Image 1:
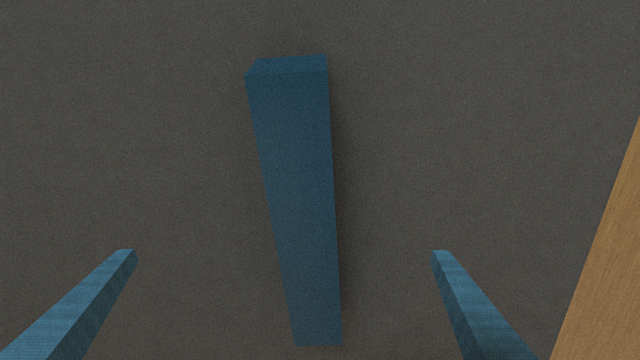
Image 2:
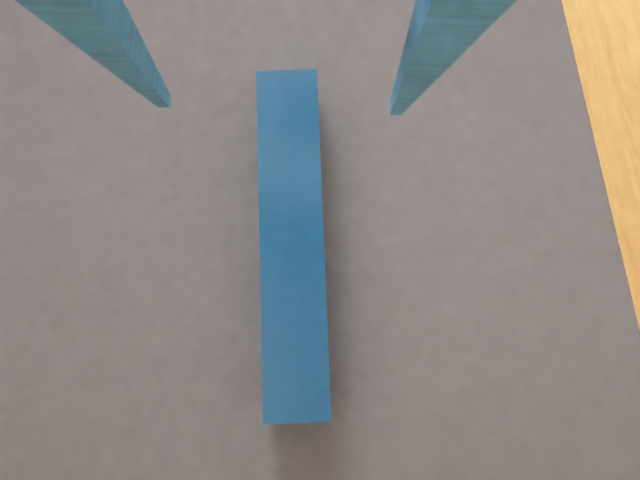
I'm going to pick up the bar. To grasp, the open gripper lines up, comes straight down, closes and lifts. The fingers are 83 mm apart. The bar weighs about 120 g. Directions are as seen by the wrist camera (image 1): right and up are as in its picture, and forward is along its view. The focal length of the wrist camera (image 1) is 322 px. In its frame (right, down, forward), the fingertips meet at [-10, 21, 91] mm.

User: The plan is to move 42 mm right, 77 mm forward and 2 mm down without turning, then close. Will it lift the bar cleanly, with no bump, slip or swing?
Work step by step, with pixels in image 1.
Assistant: Open fingertips: [300, 223] and [459, 223]
Their height above the table: 10 mm
Way in: a finger hits the bar at [298, 250].
Answer: No

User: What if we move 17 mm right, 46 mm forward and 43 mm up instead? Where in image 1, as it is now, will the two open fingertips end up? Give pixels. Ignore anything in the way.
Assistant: [237, 128] and [432, 129]

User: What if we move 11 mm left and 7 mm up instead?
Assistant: [97, 228] and [392, 228]
